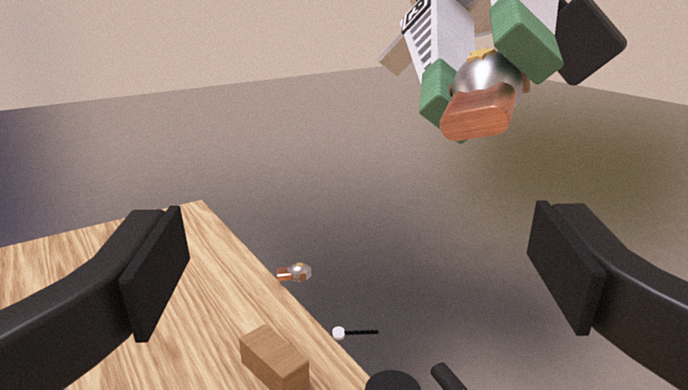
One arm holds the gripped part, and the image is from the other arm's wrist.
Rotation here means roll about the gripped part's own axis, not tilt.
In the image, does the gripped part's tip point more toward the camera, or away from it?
Toward
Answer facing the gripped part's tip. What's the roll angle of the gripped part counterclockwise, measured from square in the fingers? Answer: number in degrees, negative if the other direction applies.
-29
